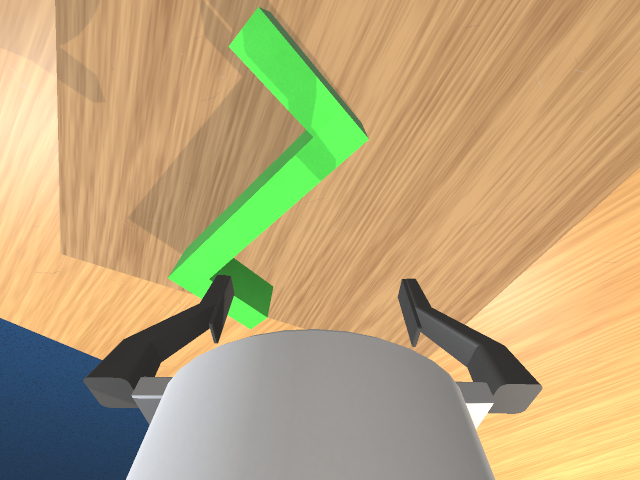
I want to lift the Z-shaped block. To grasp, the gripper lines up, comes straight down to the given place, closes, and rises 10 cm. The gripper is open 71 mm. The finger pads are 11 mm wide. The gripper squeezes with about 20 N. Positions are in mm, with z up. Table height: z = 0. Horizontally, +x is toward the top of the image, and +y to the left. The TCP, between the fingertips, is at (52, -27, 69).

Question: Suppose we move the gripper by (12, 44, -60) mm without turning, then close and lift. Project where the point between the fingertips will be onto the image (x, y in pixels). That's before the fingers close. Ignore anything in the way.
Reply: (239, 197)

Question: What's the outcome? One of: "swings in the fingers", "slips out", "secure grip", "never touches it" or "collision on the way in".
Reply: secure grip
